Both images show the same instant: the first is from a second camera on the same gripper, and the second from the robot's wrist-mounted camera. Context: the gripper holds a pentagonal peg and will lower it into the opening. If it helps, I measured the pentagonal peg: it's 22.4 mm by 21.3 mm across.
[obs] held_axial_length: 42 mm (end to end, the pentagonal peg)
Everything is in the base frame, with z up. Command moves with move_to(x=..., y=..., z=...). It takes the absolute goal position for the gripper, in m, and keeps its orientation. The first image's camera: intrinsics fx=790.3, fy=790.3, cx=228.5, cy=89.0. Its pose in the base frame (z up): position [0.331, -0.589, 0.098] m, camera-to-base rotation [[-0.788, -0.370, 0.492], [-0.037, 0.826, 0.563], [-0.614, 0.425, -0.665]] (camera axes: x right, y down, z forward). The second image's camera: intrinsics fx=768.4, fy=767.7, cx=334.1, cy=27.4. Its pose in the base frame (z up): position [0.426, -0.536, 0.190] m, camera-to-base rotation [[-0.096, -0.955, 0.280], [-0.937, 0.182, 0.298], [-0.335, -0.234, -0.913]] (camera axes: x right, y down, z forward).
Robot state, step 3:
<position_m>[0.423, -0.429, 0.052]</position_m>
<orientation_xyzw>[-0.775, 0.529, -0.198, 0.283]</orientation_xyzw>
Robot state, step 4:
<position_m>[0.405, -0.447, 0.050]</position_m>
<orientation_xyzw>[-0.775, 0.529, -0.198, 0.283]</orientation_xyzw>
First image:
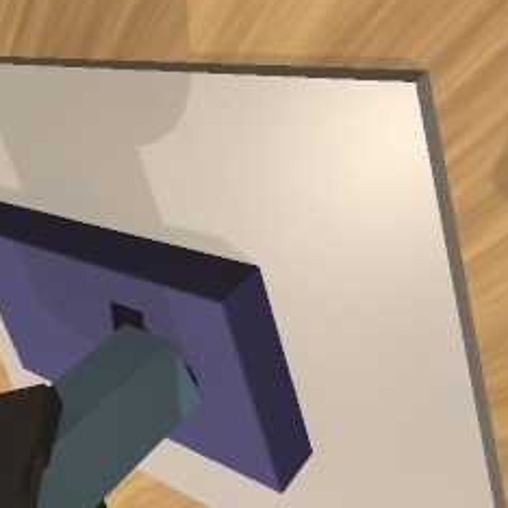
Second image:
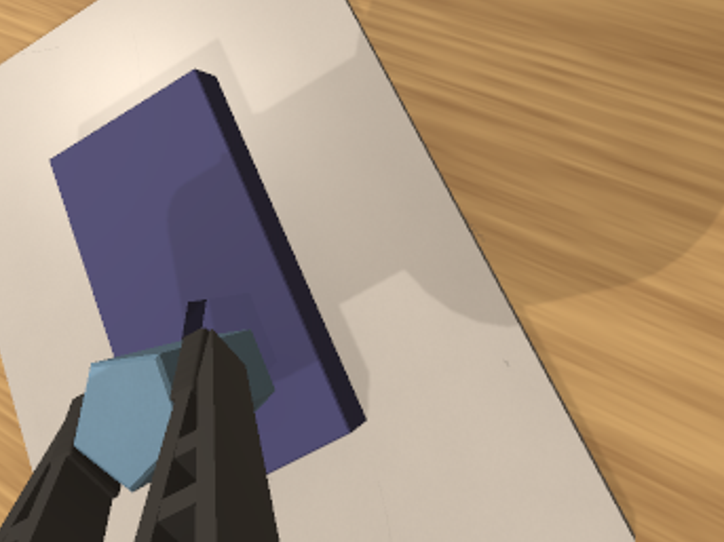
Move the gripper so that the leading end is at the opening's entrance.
move_to(x=0.411, y=-0.445, z=0.047)
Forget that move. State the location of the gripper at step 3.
[0.423, -0.429, 0.052]
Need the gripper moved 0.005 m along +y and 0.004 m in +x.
move_to(x=0.409, y=-0.442, z=0.050)
